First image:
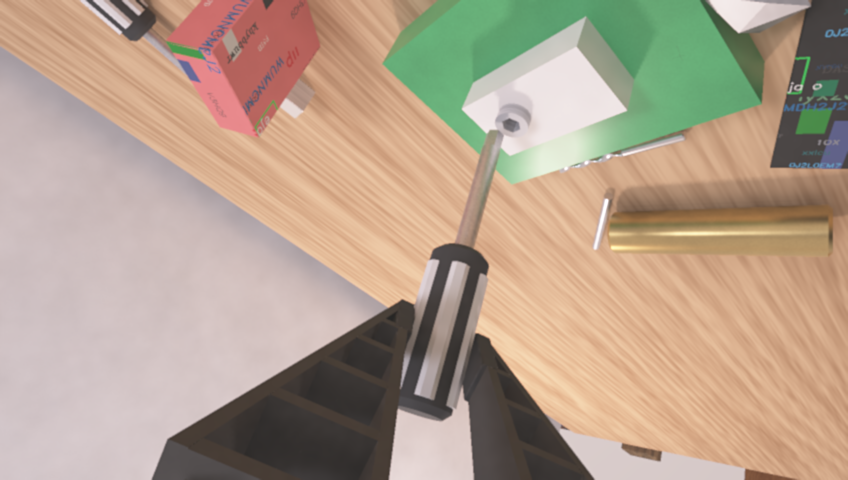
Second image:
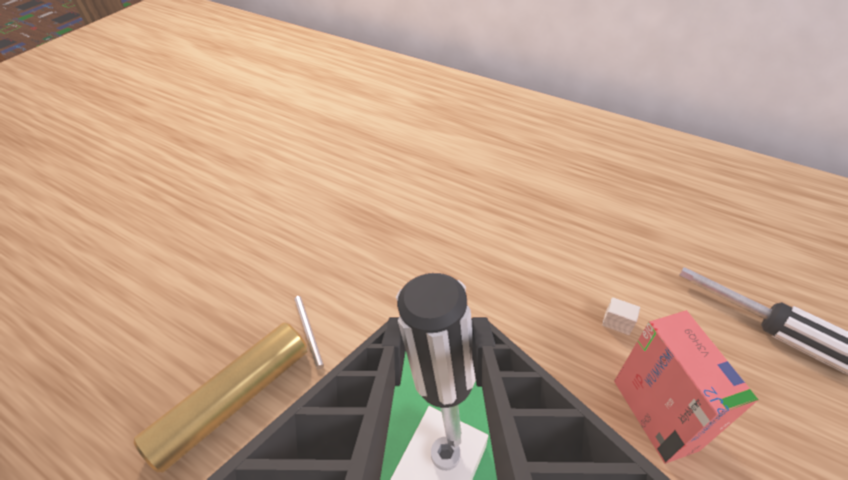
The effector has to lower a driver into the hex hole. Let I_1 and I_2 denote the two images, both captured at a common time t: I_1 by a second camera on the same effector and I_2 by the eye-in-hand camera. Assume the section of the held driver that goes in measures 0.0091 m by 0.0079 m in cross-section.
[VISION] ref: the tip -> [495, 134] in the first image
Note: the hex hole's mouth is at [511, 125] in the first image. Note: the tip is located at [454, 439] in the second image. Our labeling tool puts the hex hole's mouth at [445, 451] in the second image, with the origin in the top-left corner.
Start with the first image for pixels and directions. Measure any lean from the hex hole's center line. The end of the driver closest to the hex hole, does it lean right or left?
It leans left.

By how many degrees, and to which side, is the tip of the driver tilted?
5° to the left

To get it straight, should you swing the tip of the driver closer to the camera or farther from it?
farther

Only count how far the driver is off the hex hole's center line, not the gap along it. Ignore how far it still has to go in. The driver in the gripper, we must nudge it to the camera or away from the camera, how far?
To the camera, 4.0 mm.

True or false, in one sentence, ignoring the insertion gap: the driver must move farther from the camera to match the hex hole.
False, it must not move farther from the camera.

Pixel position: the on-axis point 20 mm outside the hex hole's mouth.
[499, 155]

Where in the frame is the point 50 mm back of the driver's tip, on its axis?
[471, 219]

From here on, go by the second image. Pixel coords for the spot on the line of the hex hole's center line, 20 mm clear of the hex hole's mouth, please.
[445, 438]

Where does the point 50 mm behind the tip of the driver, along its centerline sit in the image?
[448, 401]

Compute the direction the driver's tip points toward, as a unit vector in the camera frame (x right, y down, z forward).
[0.11, 0.68, 0.72]

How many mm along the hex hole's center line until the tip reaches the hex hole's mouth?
5.1 mm

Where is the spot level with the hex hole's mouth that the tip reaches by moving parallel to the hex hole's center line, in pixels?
[454, 442]

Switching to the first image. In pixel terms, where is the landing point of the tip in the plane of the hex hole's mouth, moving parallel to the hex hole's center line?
[498, 126]

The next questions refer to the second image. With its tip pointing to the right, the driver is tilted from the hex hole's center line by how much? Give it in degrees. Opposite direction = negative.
5

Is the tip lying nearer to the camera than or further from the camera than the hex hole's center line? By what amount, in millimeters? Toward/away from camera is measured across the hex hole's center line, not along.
Further, 5.1 mm

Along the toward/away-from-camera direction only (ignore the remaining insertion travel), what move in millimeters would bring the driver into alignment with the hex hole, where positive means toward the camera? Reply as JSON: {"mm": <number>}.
{"mm": 5.1}
